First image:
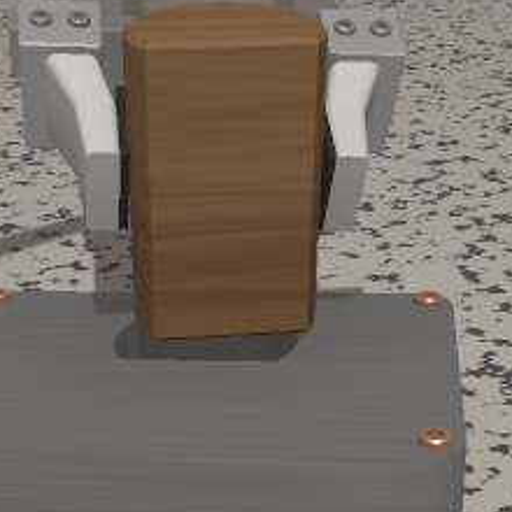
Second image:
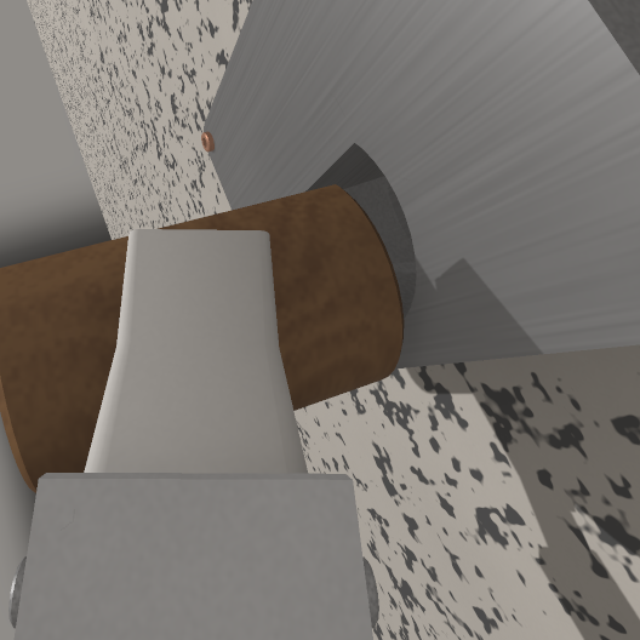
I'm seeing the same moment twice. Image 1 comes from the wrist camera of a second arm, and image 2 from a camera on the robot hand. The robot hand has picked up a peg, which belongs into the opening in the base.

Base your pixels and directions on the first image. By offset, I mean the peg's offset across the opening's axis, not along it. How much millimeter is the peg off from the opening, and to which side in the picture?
4 mm to the right

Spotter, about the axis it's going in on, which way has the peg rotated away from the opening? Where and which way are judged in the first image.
Counterclockwise

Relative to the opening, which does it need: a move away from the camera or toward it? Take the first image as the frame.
toward

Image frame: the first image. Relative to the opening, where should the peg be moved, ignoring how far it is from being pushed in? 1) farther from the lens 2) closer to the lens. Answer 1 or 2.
2

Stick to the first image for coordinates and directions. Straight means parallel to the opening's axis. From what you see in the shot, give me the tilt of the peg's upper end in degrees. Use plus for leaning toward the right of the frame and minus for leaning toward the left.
2°

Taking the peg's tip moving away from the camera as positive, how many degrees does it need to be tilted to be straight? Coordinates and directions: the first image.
-5°
